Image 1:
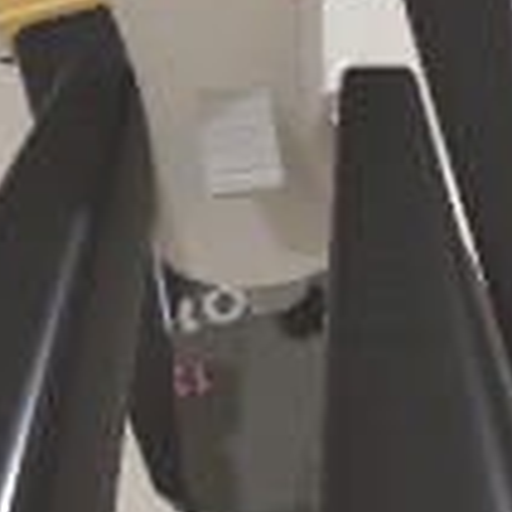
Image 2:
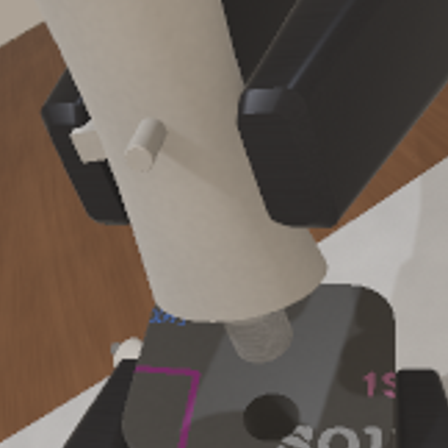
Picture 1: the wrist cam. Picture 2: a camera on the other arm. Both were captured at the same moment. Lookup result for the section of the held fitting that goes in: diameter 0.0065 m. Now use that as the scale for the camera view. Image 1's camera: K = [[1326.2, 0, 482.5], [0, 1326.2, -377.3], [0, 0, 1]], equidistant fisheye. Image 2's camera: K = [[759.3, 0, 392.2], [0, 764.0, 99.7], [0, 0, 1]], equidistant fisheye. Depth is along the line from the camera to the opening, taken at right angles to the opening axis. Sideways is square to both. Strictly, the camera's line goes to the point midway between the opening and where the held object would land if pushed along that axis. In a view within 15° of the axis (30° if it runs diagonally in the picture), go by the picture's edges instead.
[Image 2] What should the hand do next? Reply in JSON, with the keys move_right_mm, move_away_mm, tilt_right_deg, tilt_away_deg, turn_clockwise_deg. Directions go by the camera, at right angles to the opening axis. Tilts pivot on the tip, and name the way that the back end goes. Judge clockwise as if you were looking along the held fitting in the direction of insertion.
{"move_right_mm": -1.0, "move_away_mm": -2.9, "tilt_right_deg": 10, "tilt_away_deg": -6, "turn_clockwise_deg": 0}
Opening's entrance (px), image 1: (302, 312)
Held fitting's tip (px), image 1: (273, 283)
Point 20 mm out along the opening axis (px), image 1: (239, 200)
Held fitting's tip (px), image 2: (264, 341)
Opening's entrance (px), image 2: (271, 417)
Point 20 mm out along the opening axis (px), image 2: (247, 305)
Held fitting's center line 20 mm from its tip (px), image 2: (202, 196)
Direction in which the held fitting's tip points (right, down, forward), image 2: [0.19, 0.85, 0.49]
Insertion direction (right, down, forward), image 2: [0.00, 0.83, 0.56]
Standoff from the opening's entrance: 10.5 mm
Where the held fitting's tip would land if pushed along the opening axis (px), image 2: (275, 395)
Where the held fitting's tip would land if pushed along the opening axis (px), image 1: (305, 337)
